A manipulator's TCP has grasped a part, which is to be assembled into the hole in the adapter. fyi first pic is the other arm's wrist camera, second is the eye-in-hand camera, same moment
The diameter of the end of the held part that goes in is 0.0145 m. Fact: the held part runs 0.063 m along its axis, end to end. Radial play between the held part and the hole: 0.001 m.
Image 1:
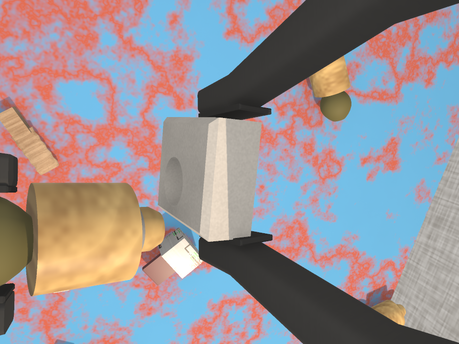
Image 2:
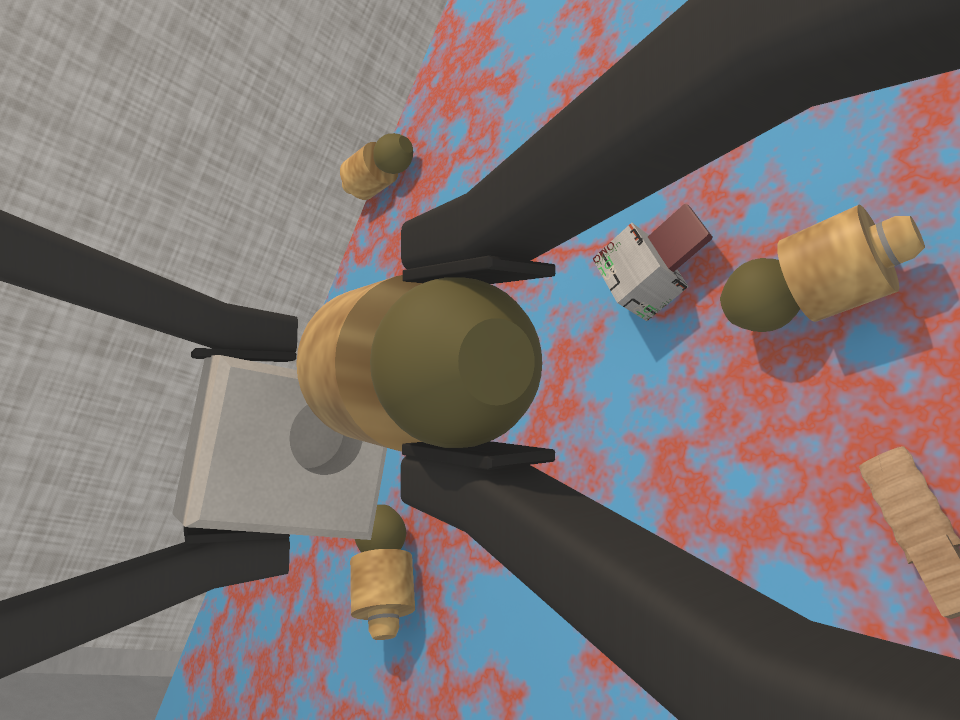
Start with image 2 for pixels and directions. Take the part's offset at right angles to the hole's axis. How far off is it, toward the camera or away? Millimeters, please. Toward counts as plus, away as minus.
-2.7 mm
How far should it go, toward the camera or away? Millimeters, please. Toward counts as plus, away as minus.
+2.7 mm
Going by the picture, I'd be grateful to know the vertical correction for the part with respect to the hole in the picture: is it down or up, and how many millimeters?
Down, 15.9 mm
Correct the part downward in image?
Yes
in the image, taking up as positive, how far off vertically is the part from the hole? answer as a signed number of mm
+15.9 mm
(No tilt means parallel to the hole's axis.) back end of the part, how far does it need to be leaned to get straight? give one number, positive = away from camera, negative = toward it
+5°
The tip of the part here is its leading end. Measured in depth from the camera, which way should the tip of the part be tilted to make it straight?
Toward the camera
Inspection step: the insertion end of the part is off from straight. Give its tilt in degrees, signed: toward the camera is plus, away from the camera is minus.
-5°
